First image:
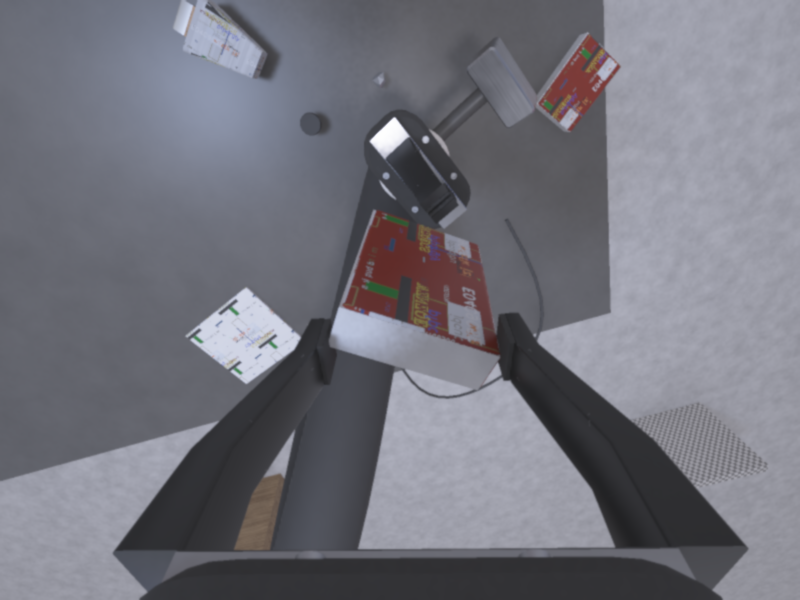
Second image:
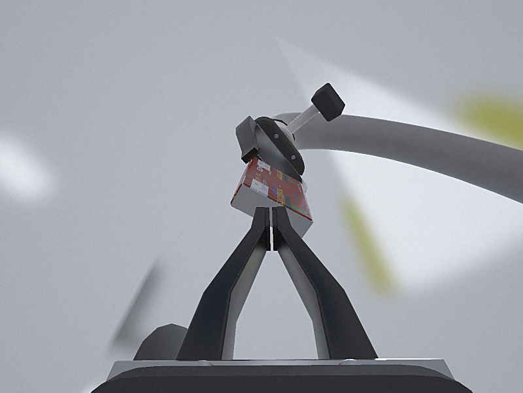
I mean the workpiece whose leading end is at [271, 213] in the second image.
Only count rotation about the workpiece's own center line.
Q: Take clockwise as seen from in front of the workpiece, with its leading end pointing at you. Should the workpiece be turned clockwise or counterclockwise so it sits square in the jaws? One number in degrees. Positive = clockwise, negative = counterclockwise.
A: 21.0

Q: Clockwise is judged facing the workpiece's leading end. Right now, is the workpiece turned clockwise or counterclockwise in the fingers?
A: Counterclockwise

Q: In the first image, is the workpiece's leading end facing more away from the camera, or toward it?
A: Away
